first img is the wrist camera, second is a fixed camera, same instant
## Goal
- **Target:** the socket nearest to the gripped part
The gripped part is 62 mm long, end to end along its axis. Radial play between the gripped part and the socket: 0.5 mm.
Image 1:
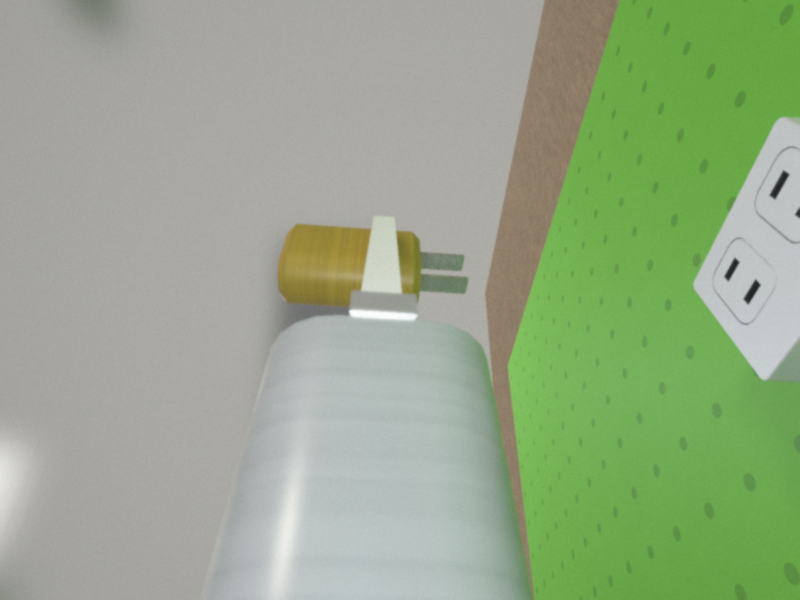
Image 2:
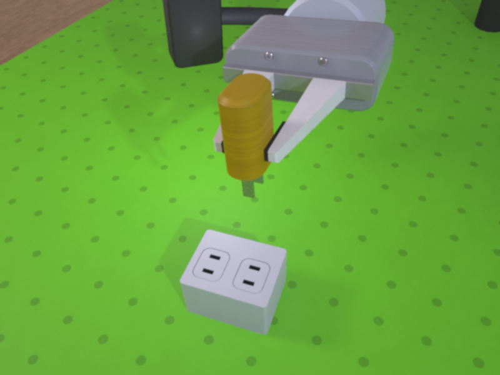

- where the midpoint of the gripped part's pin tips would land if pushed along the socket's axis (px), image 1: (728, 287)
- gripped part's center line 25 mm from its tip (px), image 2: (250, 152)
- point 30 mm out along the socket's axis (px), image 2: (250, 248)
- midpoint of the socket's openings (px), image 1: (741, 280)
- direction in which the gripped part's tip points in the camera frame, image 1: [1.00, 0.06, 0.05]

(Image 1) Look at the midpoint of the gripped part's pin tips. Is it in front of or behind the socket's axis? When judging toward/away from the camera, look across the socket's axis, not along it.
behind

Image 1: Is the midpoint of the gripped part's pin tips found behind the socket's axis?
yes

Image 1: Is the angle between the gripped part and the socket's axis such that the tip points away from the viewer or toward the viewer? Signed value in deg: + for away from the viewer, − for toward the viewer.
5

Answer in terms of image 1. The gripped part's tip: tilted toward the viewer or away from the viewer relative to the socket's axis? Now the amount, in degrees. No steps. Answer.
5° away
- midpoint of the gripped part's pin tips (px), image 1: (464, 274)
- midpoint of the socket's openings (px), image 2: (251, 275)
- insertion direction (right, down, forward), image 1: [1.00, 0.05, -0.05]

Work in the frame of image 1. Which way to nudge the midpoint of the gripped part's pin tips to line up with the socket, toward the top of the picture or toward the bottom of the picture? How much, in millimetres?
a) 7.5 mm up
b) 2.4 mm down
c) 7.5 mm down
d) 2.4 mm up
d

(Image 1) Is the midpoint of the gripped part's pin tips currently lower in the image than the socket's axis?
yes

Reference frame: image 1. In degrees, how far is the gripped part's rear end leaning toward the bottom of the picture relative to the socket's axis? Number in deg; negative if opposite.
-1
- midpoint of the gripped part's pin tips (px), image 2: (253, 189)
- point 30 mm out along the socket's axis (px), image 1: (647, 275)
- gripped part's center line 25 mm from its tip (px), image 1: (393, 269)
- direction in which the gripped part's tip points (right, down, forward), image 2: [0.07, 0.77, 0.64]

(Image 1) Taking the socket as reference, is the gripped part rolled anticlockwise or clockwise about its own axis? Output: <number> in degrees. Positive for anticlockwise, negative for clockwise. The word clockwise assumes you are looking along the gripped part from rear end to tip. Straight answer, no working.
-3
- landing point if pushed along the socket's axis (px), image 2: (257, 281)

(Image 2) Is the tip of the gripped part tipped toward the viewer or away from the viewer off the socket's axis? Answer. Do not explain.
toward

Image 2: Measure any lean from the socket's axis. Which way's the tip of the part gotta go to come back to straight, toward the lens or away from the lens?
Away

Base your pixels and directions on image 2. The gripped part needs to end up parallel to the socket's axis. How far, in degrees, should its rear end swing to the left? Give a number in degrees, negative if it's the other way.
-2

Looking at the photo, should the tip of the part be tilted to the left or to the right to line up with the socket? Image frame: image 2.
To the left.
